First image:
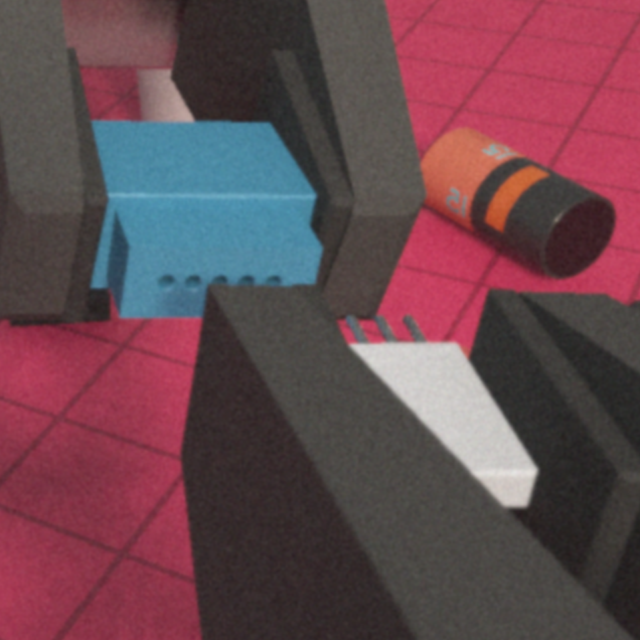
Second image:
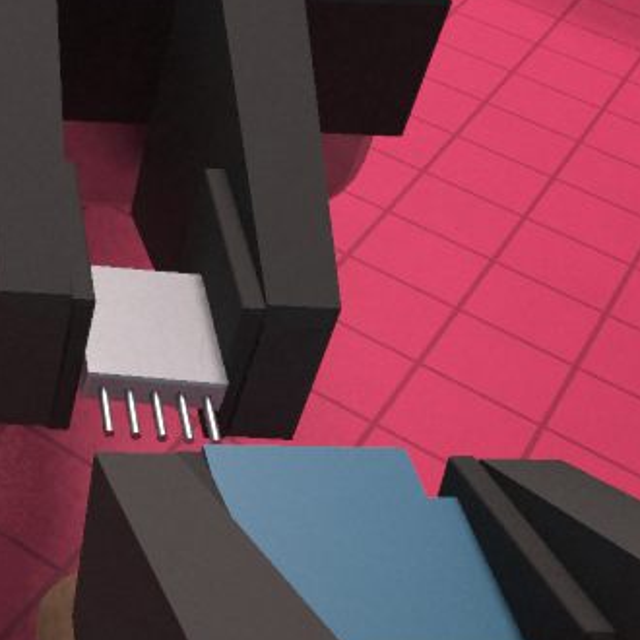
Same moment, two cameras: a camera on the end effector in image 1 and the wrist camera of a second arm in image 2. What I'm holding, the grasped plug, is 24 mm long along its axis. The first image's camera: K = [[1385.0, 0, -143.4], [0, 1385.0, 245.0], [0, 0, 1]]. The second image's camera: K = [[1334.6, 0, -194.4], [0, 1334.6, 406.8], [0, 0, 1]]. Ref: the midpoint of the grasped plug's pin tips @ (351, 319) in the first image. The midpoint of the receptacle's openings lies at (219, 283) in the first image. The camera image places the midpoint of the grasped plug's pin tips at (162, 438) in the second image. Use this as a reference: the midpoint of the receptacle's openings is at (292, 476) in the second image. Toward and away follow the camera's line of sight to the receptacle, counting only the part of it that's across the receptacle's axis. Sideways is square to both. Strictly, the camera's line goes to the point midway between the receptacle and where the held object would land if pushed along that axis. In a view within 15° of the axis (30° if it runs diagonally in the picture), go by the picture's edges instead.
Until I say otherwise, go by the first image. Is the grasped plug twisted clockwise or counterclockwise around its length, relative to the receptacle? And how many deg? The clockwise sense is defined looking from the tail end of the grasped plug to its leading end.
3° counterclockwise
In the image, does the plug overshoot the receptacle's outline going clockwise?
No.
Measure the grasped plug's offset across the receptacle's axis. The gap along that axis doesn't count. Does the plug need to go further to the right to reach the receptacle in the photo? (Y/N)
N
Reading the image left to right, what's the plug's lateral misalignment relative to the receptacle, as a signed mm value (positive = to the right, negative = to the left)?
+9 mm
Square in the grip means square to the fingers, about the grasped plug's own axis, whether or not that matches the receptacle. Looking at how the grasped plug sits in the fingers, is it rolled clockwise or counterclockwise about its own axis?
Counterclockwise
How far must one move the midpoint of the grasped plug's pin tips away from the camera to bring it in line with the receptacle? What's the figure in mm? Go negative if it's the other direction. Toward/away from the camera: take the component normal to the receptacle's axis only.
-6
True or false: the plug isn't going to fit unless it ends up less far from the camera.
True
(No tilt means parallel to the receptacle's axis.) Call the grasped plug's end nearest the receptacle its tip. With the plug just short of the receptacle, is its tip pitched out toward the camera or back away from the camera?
Back away from the camera
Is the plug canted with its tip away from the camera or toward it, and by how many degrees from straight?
Tip away from the camera, 2°
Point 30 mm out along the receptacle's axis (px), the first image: (319, 495)
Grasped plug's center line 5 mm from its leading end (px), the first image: (367, 350)
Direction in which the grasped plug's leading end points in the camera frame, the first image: [0.02, -0.50, 0.87]
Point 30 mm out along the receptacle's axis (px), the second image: (222, 278)
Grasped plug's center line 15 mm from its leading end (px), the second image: (143, 335)
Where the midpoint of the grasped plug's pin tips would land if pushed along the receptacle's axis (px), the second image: (173, 478)
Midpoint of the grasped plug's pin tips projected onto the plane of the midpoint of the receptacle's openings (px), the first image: (332, 288)
